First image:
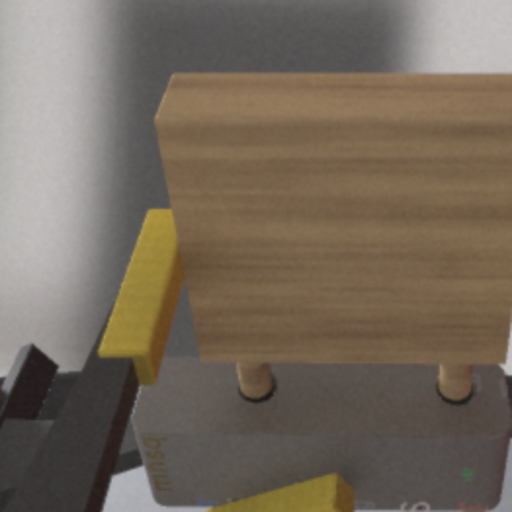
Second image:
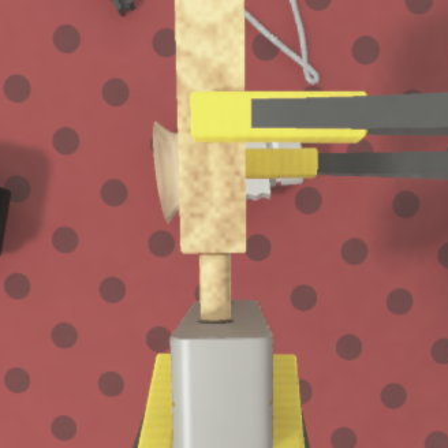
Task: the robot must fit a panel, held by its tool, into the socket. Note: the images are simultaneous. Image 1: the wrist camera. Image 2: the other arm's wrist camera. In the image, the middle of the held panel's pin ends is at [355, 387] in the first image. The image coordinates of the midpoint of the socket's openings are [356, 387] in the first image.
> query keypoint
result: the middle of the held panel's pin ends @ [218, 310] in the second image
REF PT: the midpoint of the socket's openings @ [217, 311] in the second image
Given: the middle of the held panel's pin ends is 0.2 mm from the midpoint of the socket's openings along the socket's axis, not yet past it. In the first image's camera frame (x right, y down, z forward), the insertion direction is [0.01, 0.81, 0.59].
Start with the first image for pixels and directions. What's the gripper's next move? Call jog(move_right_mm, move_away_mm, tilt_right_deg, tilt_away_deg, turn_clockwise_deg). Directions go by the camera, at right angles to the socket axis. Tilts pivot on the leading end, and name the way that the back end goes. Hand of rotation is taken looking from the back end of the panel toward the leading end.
jog(0.3, 0.1, 0, 0, 0)
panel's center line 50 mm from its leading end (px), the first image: [349, 194]
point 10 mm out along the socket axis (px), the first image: [356, 354]
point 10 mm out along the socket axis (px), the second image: [217, 271]
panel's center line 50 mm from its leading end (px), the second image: [215, 103]
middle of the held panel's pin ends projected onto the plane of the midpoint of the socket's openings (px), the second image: [218, 311]
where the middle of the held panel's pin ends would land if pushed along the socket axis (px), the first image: [355, 388]
